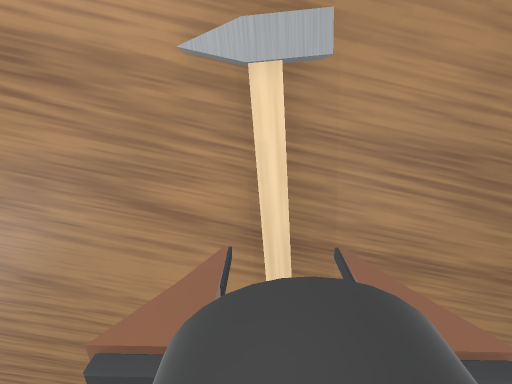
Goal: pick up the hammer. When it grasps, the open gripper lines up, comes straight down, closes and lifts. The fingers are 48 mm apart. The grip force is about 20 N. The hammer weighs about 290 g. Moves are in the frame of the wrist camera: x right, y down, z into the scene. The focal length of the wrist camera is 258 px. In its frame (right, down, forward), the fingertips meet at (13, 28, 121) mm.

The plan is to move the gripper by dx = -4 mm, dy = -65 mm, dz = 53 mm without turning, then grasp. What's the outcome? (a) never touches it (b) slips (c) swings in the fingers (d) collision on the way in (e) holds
e

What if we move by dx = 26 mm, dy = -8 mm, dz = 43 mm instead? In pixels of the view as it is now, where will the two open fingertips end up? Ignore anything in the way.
(278, 224) and (354, 224)

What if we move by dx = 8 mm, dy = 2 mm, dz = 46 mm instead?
(250, 237) and (324, 238)

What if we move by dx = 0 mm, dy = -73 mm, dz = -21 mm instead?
(227, 78) and (350, 78)

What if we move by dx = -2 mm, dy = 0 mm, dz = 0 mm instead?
(228, 251) and (330, 252)

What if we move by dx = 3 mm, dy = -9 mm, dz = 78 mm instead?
(245, 216) and (308, 216)

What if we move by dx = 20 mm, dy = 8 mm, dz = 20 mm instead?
(271, 257) and (359, 257)

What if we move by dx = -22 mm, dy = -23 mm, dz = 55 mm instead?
(207, 199) and (277, 199)
